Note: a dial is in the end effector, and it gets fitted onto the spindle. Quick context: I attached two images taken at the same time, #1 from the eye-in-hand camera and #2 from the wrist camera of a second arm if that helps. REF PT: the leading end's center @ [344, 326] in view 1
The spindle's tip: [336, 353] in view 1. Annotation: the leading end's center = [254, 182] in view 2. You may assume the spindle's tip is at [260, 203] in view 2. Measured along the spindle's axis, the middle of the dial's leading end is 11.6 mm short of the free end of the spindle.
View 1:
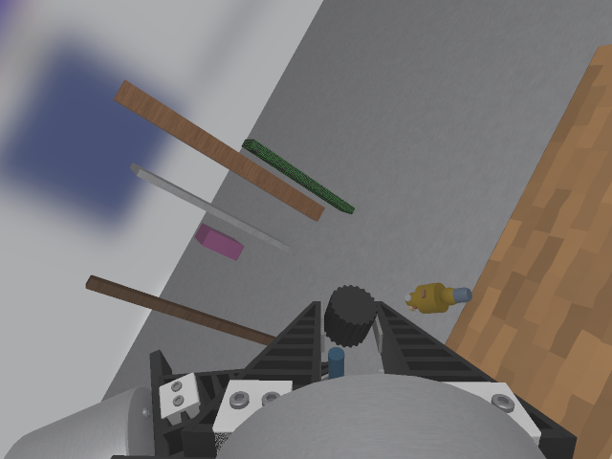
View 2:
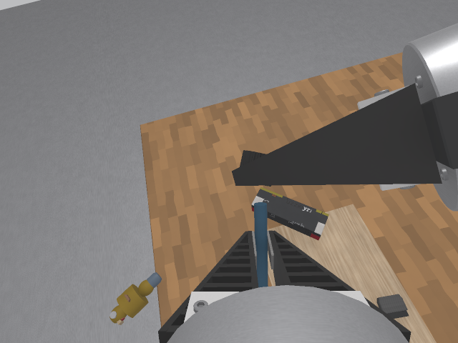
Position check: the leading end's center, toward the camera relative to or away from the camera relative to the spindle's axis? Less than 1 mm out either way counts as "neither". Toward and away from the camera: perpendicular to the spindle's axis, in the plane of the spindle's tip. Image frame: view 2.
Away
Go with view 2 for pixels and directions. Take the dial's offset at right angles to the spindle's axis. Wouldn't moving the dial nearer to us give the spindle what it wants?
Yes
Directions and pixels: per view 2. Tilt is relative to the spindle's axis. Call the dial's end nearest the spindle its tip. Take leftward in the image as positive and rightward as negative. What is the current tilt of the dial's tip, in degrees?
13°
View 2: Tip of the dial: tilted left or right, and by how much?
Left by 13°
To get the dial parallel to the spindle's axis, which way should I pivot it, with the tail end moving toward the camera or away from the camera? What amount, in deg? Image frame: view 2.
Toward, 8 degrees
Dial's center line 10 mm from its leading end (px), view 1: [349, 314]
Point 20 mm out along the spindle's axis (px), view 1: [336, 322]
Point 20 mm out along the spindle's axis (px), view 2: [259, 169]
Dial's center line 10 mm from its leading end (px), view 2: [257, 166]
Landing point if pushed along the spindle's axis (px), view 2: [254, 201]
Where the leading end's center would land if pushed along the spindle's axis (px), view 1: [343, 344]
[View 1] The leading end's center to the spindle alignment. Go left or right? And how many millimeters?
Left, 3 mm
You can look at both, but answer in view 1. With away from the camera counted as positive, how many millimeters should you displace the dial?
-5 mm
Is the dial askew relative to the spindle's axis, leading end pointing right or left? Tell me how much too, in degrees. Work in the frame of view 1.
Left, 13 degrees
